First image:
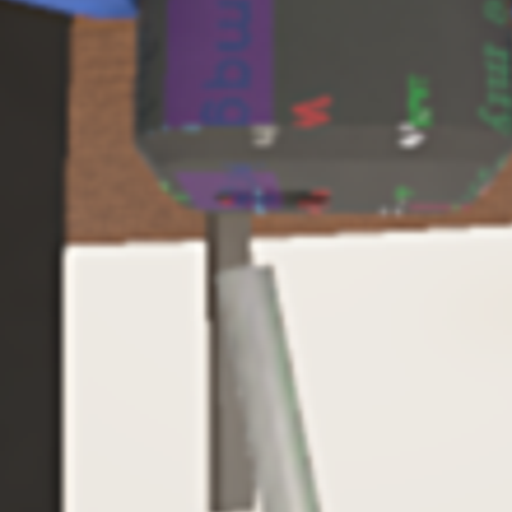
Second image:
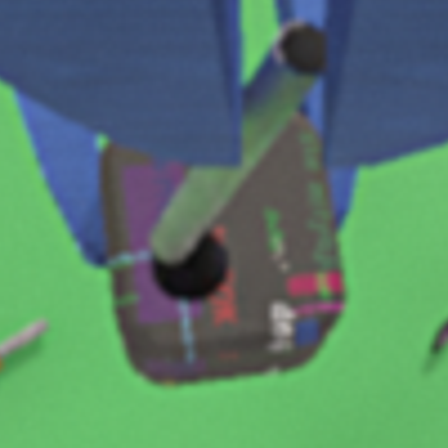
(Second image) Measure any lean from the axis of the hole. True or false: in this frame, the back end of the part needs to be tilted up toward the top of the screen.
False
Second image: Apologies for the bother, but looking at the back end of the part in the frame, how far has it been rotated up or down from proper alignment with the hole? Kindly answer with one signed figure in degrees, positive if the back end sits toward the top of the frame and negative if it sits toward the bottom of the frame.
+2°
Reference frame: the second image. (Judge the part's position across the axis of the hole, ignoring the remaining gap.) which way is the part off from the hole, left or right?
left
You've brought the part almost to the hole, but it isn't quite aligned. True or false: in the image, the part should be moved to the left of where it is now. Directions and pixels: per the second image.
False
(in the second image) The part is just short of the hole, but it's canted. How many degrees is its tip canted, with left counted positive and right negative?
+11°
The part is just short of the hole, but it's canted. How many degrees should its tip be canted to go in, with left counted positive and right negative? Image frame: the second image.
-11°
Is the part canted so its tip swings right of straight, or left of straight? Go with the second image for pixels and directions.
Left
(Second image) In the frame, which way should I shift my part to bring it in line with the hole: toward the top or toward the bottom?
bottom
